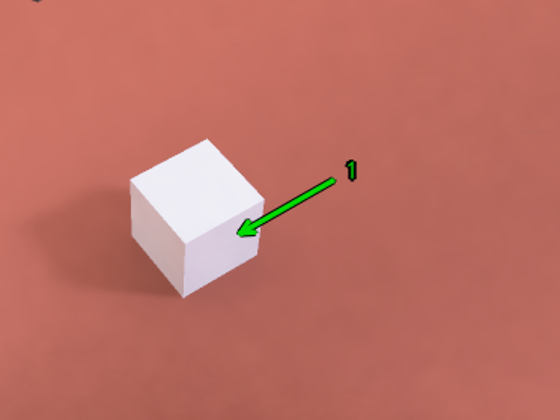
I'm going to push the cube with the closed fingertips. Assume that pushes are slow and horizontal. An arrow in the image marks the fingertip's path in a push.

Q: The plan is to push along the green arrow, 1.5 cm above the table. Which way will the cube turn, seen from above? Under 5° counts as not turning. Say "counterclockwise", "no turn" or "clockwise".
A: clockwise
